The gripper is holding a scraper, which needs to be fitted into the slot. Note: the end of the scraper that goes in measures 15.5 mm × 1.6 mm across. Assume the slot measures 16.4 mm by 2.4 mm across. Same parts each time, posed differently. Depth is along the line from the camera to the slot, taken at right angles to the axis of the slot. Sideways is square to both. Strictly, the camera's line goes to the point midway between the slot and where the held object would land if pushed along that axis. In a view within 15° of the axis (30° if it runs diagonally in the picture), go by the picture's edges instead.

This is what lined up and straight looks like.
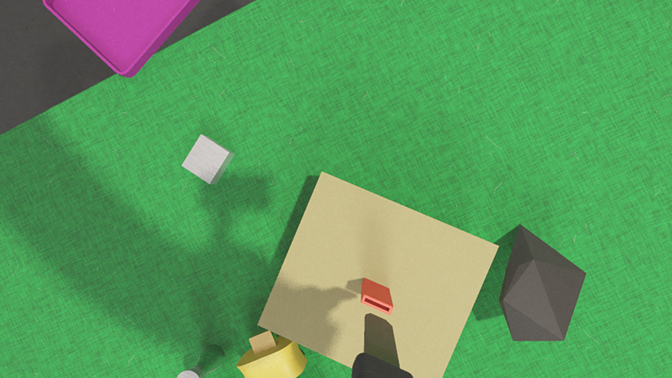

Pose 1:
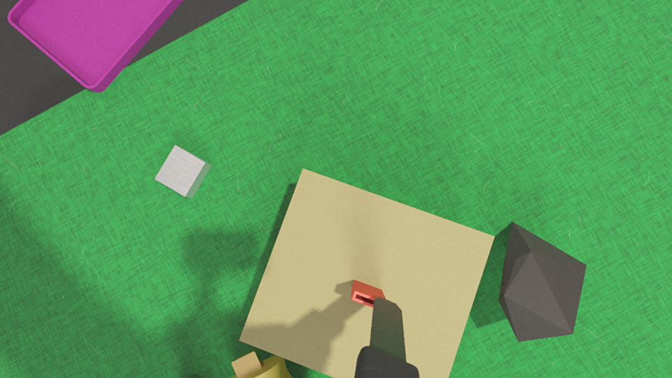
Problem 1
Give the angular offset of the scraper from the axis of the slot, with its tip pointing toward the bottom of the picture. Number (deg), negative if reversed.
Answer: -10
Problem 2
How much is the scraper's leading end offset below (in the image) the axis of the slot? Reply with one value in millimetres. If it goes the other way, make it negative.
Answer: -0.7
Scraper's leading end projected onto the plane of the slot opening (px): [387, 300]

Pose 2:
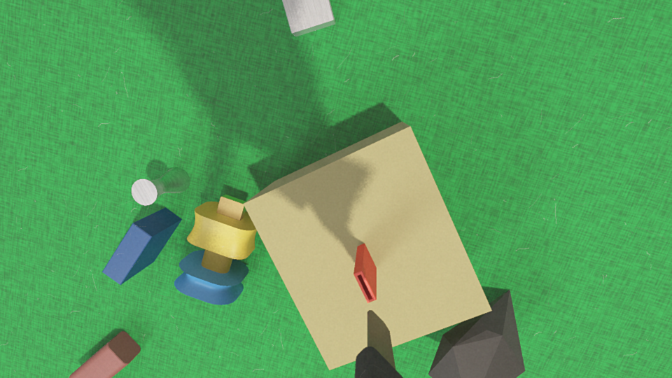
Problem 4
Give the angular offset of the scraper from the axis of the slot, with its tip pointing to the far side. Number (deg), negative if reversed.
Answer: 12
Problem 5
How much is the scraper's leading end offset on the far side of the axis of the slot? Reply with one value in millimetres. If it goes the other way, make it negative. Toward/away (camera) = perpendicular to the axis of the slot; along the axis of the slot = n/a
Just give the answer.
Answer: 12.5
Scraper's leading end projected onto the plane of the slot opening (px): [377, 308]

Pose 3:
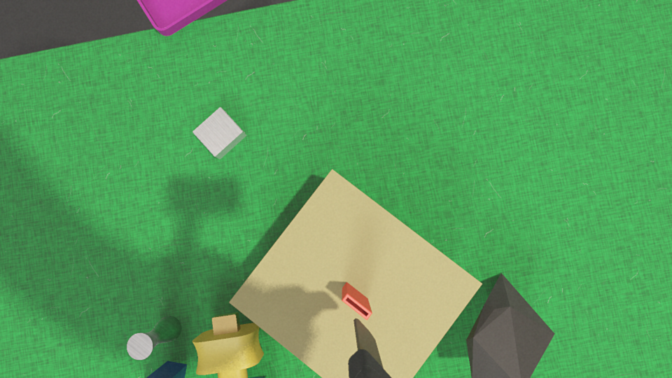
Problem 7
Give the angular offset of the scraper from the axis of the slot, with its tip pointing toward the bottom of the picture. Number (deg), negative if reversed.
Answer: -1
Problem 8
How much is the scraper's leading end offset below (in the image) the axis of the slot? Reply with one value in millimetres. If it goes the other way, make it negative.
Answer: 5.2
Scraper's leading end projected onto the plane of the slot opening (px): [361, 315]

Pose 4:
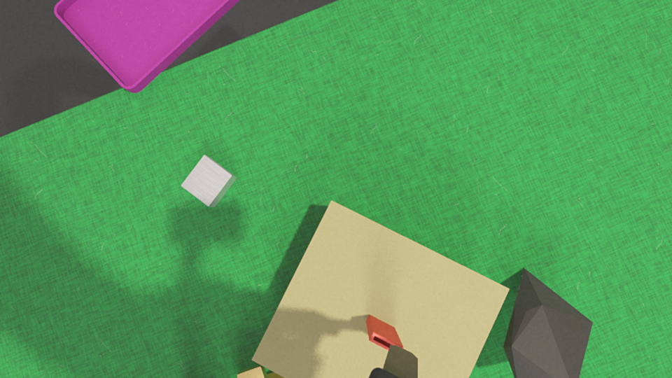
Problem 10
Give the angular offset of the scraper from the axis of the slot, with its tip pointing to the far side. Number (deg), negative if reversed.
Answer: 7
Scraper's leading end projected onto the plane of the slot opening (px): [401, 343]
